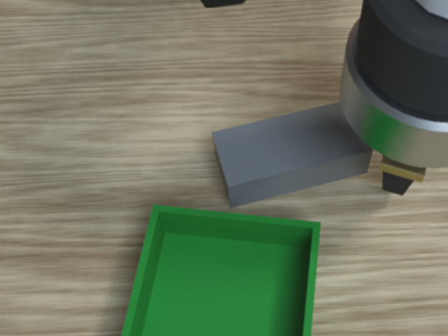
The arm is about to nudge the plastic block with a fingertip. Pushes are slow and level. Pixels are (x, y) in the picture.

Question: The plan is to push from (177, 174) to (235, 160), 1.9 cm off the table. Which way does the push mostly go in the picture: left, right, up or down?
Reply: right

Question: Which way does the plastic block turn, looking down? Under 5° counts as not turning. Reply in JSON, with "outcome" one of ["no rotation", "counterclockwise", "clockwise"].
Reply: {"outcome": "no rotation"}
